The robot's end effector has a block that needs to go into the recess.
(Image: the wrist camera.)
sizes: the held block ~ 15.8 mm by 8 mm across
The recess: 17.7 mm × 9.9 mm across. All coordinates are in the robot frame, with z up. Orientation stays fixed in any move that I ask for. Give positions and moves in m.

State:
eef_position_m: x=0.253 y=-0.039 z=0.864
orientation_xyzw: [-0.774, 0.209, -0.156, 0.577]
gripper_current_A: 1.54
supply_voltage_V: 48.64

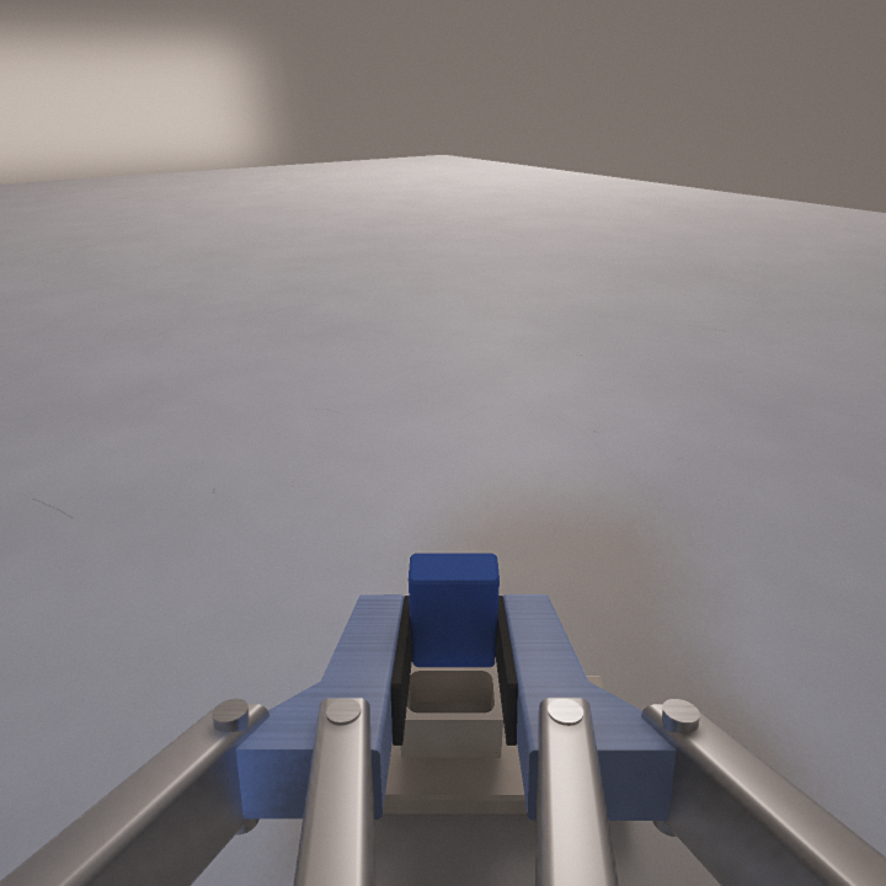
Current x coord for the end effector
0.253
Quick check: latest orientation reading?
[-0.774, 0.209, -0.156, 0.577]
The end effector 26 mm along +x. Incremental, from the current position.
x=0.026 y=0.000 z=0.000
